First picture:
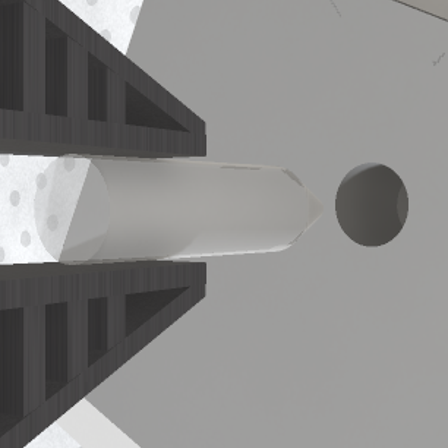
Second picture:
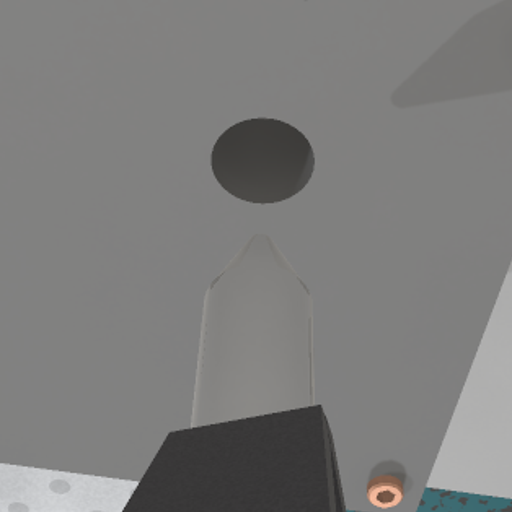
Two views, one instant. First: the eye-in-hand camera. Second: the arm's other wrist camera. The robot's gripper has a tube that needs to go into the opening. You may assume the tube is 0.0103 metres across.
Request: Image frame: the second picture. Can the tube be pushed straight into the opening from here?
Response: Yes. It's lined up and straight, so guide it straight in.
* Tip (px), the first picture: (315, 208)
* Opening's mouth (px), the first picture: (370, 204)
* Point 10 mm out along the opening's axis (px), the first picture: (332, 204)
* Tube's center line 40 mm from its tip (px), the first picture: (77, 209)
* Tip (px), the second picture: (260, 243)
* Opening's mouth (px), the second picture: (262, 161)
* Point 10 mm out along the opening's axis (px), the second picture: (260, 215)
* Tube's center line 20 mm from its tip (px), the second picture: (254, 392)
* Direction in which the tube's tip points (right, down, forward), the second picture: [0.00, -0.48, 0.88]
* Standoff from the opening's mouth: 14.1 mm
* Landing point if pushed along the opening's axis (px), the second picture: (264, 165)
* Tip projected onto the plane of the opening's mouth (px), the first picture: (371, 208)
